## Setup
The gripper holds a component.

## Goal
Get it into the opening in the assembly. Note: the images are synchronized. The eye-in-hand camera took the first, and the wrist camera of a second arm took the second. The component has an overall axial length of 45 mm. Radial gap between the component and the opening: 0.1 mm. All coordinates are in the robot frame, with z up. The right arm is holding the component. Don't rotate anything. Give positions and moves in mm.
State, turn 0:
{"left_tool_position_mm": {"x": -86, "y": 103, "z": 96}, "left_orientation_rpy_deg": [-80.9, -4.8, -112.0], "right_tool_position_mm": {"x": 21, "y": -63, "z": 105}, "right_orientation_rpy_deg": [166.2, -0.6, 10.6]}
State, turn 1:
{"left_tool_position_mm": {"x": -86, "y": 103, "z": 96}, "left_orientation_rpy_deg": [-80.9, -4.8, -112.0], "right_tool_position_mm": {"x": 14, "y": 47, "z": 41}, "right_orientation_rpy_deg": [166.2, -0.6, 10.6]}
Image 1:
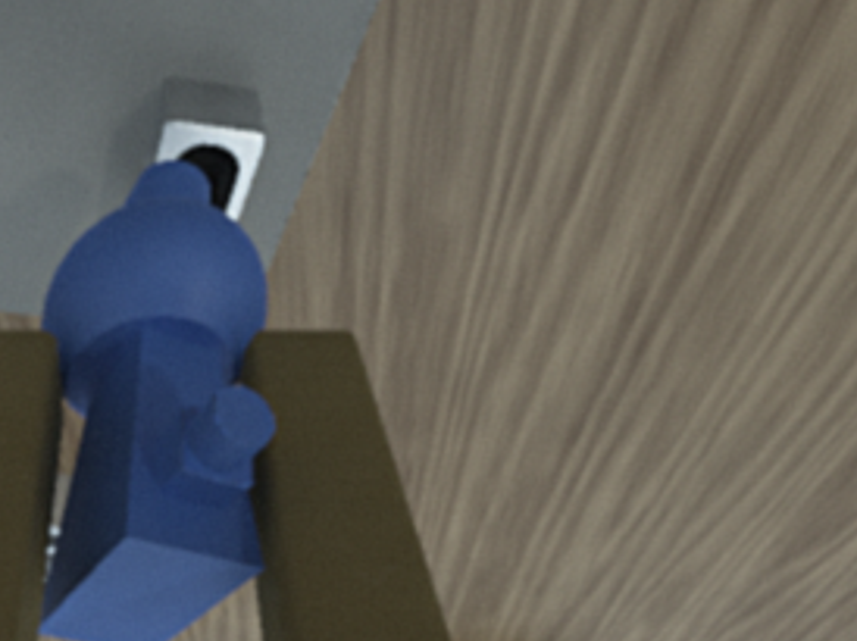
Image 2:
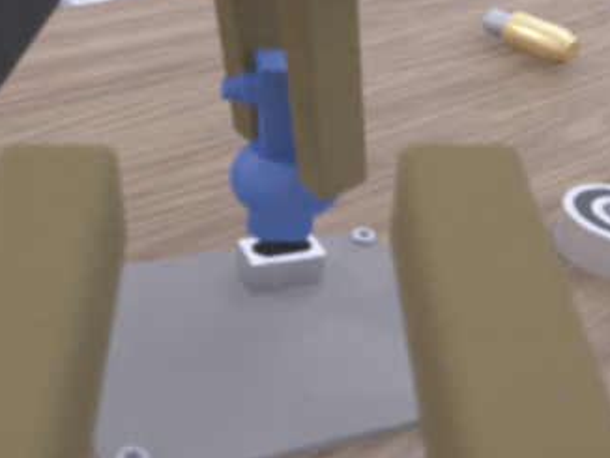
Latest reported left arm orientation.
[-80.9, -4.8, -112.0]
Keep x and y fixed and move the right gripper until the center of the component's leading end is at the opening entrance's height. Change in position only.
{"x": 0, "y": 0, "z": -9}
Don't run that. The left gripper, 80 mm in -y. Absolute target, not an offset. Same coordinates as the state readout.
{"x": -86, "y": 23, "z": 96}
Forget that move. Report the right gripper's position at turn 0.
{"x": 21, "y": -63, "z": 105}
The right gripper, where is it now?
{"x": 14, "y": 47, "z": 41}
